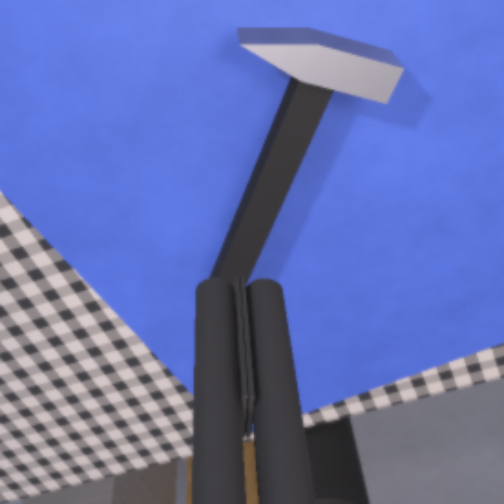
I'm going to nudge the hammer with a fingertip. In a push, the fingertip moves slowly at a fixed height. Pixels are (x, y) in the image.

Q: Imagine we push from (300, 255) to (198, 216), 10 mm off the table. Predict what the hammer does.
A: It slides, and turns clockwise by about 25° (seen from above).
